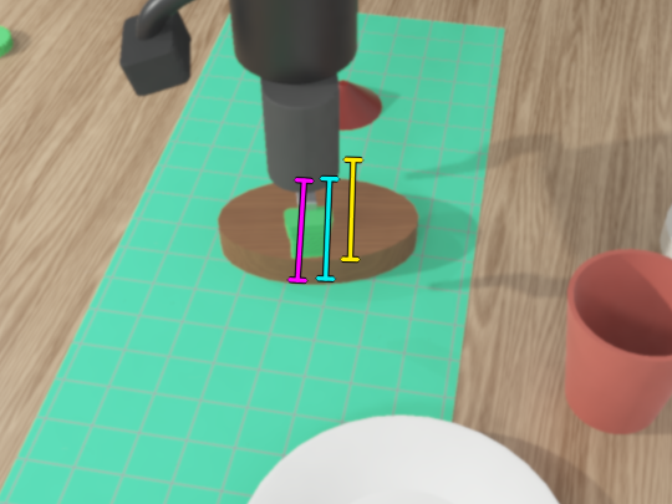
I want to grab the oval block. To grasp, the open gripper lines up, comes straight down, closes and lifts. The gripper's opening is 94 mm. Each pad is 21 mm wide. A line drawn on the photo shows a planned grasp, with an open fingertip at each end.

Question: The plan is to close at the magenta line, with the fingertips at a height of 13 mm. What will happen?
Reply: It's held firmly, and lifts cleanly.
